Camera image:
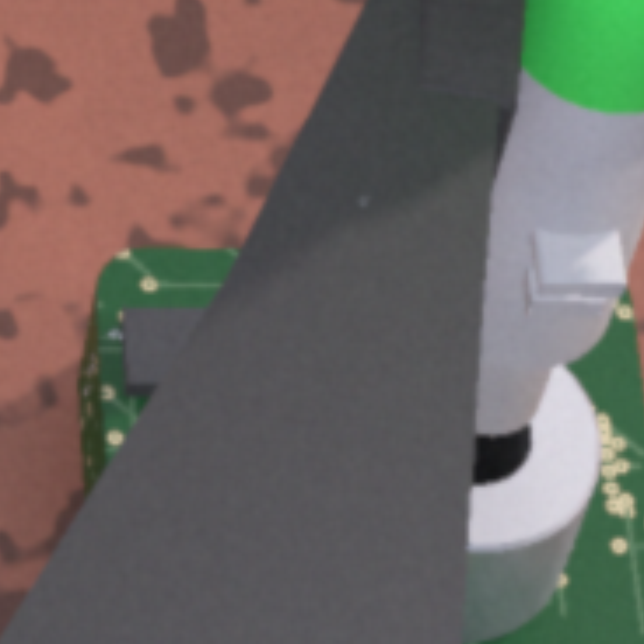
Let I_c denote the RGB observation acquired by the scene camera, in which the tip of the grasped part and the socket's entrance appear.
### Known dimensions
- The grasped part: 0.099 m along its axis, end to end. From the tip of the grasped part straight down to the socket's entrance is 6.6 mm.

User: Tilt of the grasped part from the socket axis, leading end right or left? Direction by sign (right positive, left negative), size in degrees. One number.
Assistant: 0
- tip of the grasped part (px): [486, 389]
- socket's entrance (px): [472, 432]
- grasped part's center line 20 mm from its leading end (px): [534, 246]
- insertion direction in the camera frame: [-0.09, 0.61, 0.79]
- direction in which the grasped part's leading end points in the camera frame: [-0.09, 0.61, 0.79]
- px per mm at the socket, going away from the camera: 11.1
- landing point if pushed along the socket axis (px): [472, 433]
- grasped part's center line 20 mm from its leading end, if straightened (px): [532, 246]
